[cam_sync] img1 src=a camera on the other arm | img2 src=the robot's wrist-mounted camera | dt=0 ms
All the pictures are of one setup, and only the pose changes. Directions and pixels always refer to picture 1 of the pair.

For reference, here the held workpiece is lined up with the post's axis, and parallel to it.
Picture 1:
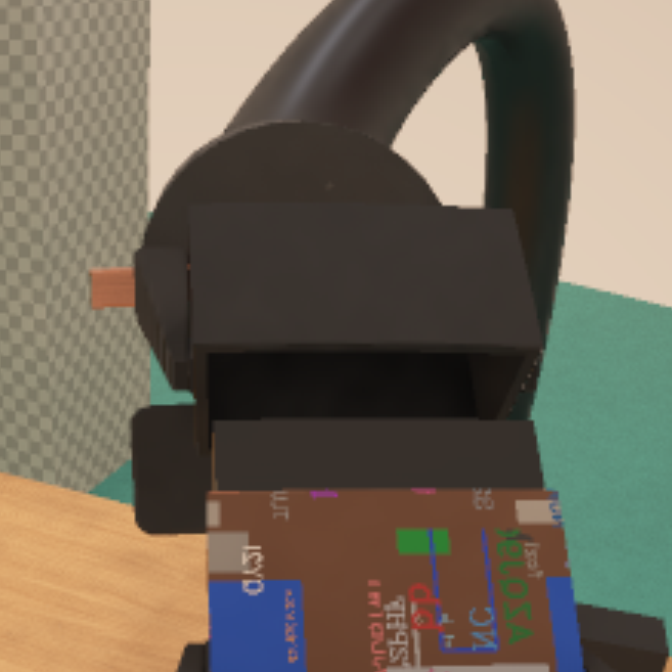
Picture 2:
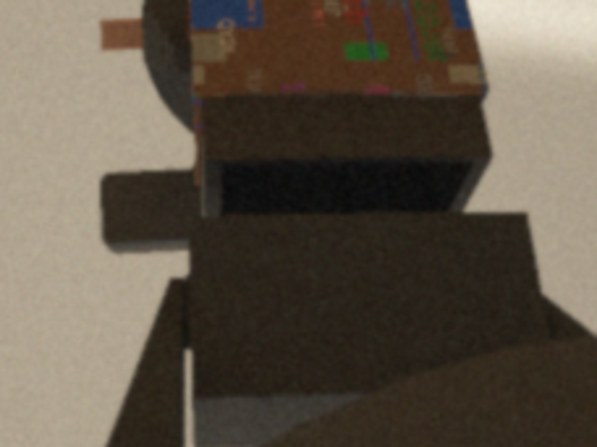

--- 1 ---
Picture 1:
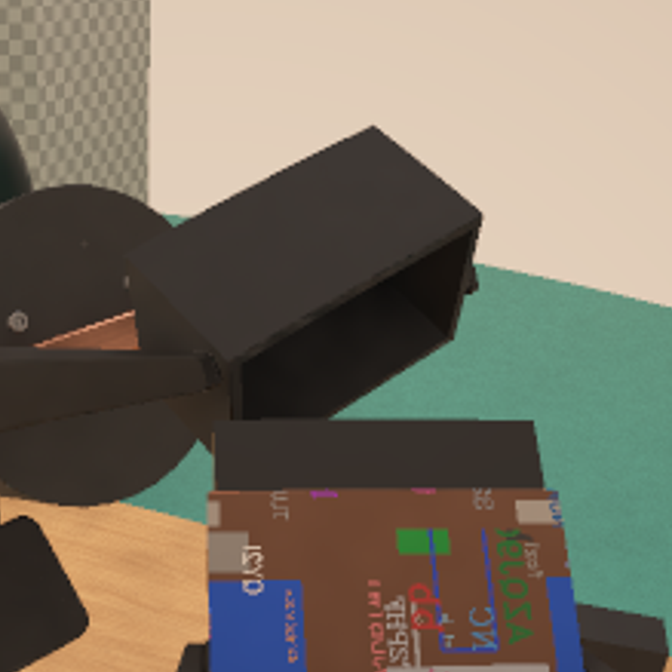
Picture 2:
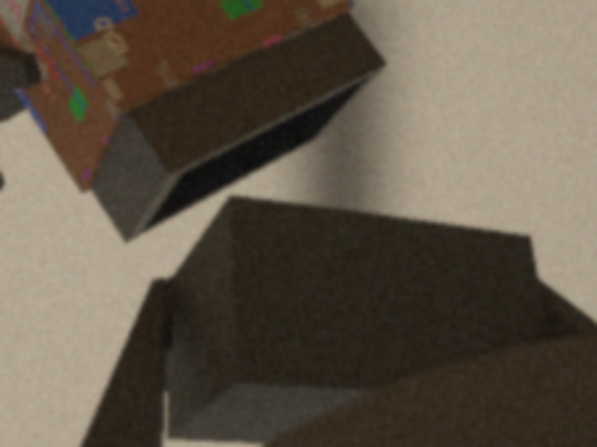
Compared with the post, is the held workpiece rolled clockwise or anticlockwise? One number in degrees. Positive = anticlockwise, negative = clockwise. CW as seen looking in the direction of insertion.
-1.2

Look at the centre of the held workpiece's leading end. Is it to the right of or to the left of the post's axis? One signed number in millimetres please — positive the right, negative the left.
0.8

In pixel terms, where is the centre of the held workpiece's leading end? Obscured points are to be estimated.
(357, 348)

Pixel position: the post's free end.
(364, 465)

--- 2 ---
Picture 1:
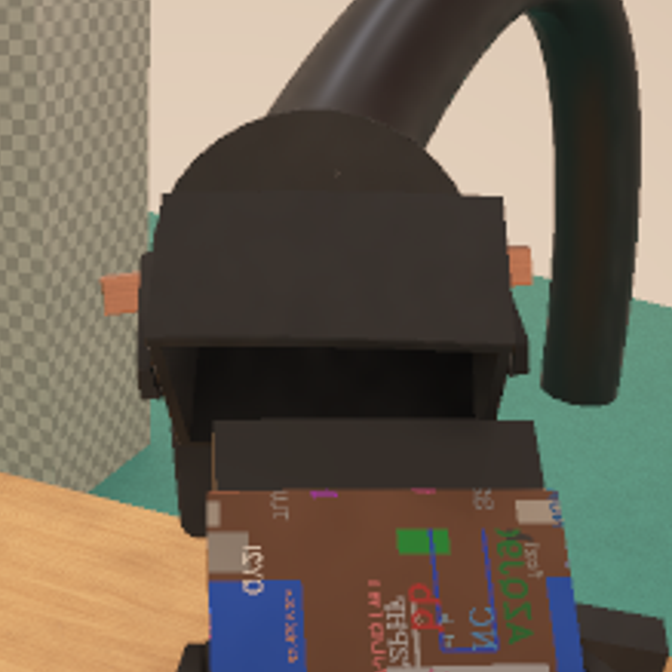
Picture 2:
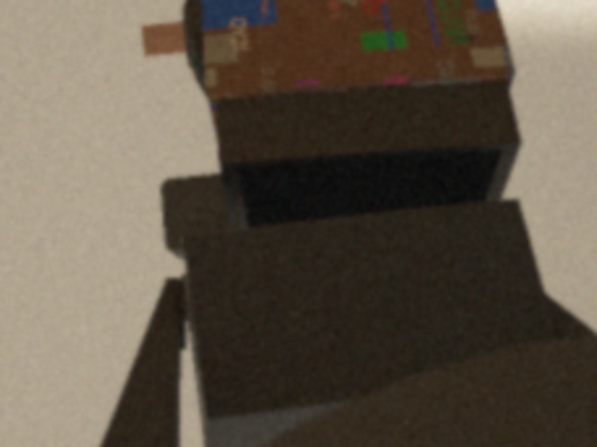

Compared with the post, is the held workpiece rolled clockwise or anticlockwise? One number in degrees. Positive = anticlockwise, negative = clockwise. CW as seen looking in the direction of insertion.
-6.6

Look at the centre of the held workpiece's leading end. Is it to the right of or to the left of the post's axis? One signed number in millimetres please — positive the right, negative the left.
-4.5

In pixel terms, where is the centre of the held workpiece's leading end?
(330, 399)

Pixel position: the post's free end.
(364, 465)

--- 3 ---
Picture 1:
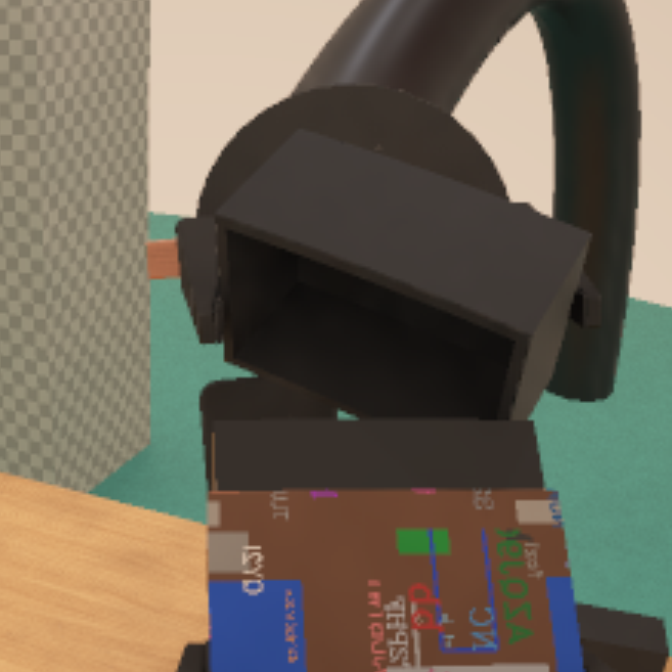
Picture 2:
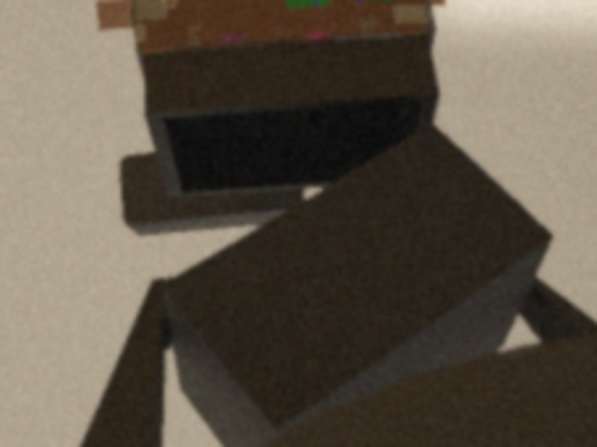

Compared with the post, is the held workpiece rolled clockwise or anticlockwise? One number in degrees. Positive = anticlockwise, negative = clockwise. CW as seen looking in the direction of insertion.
-5.7

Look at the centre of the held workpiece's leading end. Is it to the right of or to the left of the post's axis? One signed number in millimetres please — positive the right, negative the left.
1.2

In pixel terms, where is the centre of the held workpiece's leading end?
(359, 348)

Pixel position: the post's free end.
(364, 465)
